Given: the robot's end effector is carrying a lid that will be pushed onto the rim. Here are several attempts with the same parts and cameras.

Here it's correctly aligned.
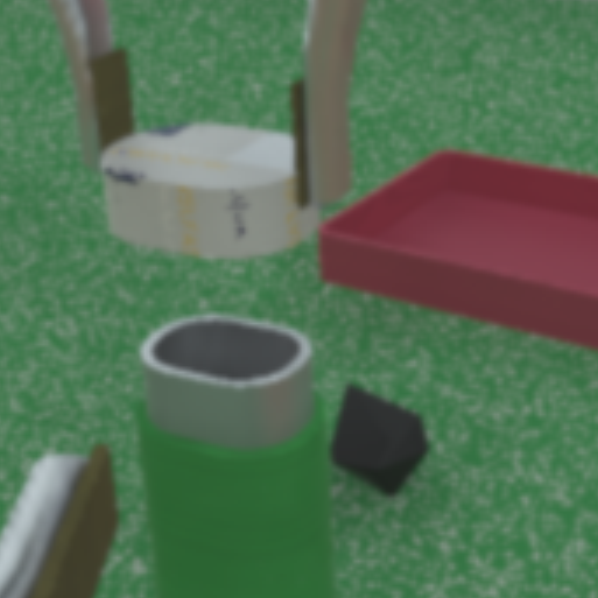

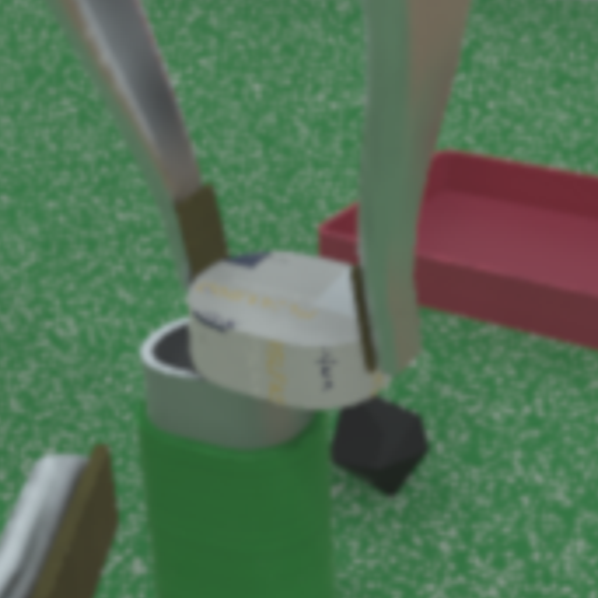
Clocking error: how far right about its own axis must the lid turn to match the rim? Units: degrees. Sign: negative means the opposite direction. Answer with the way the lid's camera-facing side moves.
0
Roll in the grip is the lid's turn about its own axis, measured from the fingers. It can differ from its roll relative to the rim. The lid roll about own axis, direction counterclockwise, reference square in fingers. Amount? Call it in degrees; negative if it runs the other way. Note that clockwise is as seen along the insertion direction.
12
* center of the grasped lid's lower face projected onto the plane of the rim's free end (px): [296, 363]

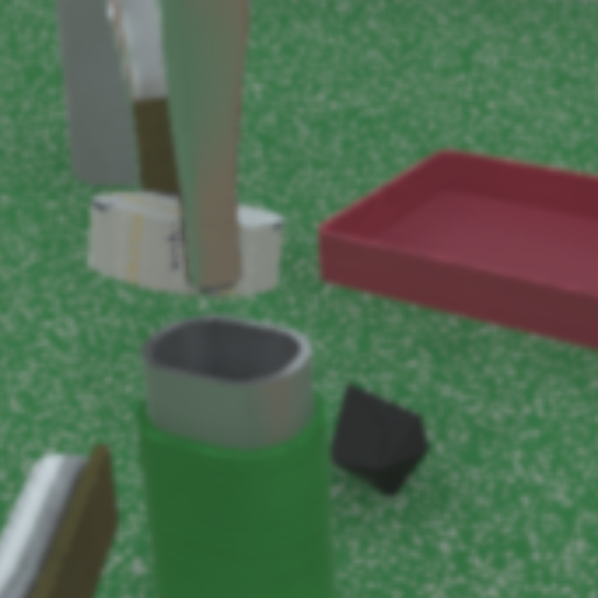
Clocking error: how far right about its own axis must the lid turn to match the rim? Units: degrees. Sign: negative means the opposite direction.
19
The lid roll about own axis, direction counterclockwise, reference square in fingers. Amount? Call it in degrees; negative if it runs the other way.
24
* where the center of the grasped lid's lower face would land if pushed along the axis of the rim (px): [187, 327]
